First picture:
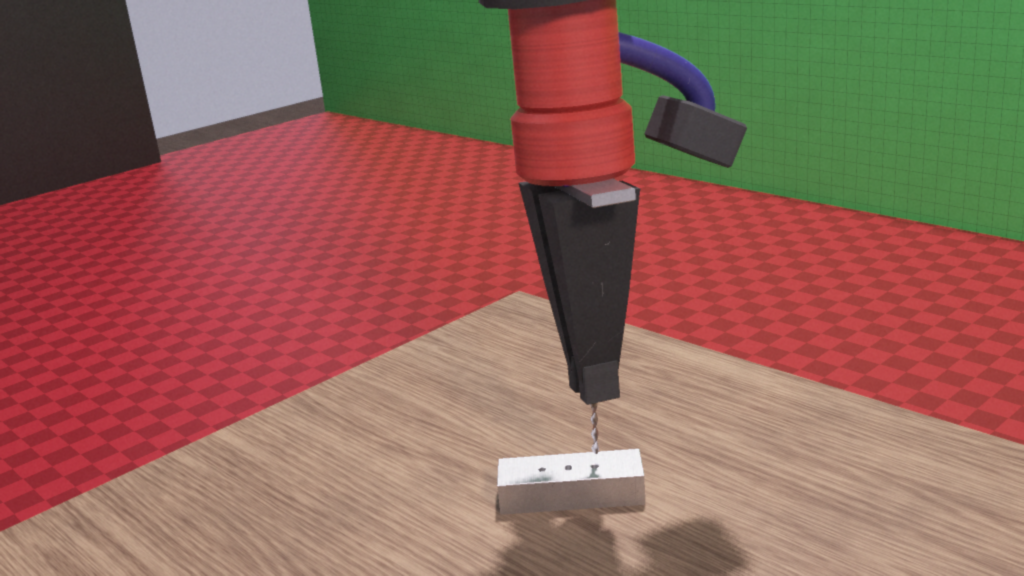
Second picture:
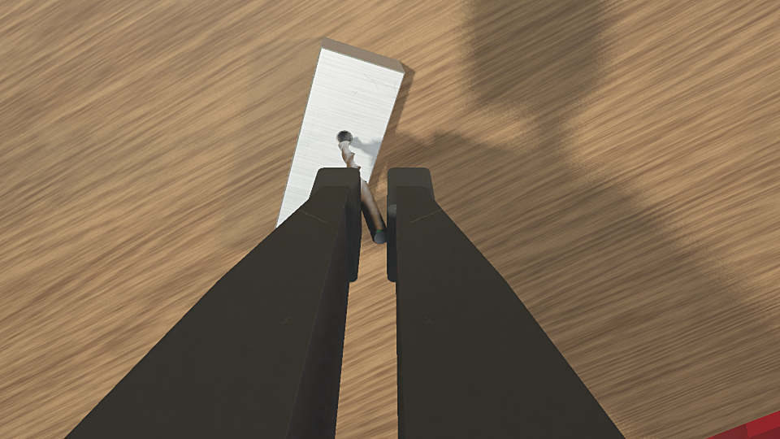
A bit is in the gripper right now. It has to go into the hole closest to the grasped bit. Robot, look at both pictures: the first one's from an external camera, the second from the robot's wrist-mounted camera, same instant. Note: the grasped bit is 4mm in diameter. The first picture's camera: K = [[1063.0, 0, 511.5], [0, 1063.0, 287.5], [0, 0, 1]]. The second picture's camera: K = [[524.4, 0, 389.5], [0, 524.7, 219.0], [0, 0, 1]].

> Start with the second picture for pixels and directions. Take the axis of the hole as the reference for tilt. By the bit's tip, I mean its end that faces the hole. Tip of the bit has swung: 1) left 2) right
1

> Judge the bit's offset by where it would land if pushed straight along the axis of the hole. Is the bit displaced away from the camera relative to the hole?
No

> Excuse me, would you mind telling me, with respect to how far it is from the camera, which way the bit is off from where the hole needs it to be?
Too near the camera

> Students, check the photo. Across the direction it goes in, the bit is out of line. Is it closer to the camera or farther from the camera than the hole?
Closer
